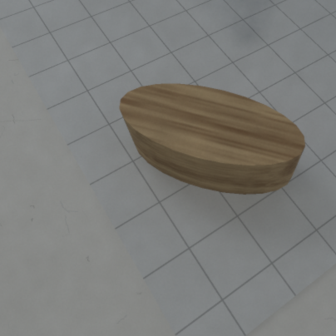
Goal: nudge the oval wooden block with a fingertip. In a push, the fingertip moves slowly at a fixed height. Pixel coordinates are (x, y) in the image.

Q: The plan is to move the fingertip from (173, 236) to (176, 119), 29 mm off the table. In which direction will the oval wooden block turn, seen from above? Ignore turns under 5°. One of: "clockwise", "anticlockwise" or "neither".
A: clockwise

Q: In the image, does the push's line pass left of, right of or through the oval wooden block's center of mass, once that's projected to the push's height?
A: Left of it

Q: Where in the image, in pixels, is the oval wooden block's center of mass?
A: (211, 140)

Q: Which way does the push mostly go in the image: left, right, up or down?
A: up
